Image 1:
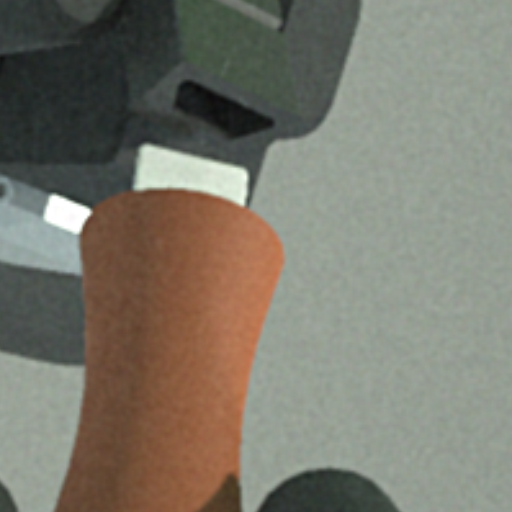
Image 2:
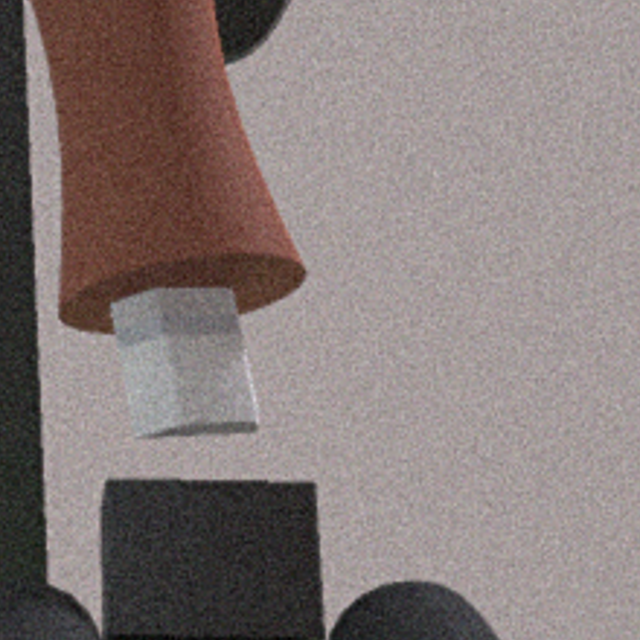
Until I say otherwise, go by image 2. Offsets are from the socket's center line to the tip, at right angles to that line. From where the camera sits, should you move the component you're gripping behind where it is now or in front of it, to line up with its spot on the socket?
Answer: Behind
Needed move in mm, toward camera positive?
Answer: -4.6 mm
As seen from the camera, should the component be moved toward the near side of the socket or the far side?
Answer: far
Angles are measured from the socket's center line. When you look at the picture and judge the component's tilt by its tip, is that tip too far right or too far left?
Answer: The tip is too far right.
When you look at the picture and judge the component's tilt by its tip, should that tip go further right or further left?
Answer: The tip should go further left.
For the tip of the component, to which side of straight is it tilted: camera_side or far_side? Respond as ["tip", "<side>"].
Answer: ["tip", "far_side"]
